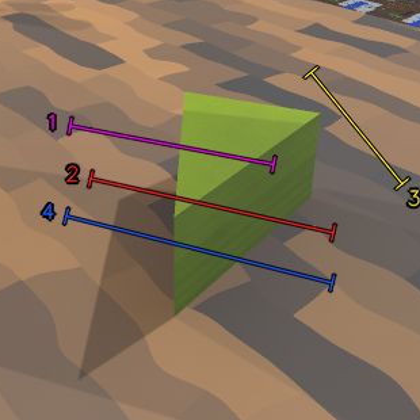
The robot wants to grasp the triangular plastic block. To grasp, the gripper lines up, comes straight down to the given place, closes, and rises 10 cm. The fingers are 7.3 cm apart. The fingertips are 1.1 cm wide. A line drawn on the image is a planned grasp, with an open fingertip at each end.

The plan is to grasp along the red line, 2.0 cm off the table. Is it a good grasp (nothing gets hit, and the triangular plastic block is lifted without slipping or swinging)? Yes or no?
Yes
